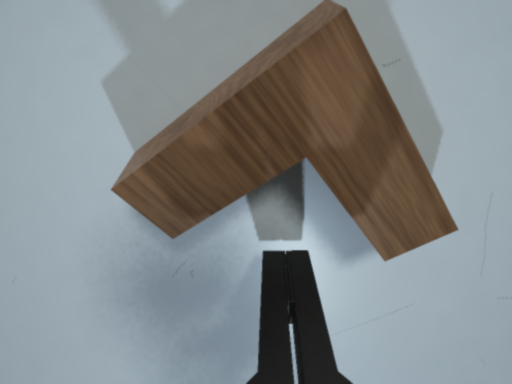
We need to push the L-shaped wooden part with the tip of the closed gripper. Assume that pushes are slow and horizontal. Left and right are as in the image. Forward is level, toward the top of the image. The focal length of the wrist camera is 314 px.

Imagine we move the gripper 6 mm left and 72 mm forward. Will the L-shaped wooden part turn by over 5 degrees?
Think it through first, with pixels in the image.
The push goes from (284, 262) to (275, 57).
In the image, it goes mostly up.
The center of mass is at (299, 151).
The push's line passes left of the center of mass.
Pushing up, left of the center of mass, turns it clockwise.
Answer: Yes

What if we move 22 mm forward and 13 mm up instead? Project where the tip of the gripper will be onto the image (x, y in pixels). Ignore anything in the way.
(291, 246)

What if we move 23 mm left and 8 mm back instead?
(225, 276)
